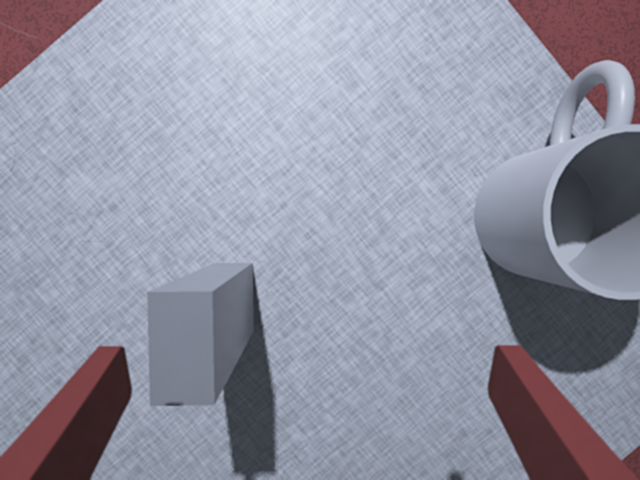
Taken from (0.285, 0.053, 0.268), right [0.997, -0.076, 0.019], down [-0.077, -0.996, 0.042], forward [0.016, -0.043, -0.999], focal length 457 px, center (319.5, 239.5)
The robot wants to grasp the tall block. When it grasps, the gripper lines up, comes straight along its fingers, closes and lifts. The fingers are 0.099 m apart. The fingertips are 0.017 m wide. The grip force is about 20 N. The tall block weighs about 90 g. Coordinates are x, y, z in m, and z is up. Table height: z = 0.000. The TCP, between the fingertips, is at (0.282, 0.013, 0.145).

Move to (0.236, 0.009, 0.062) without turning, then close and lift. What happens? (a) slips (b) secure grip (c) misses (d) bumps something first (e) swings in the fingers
b
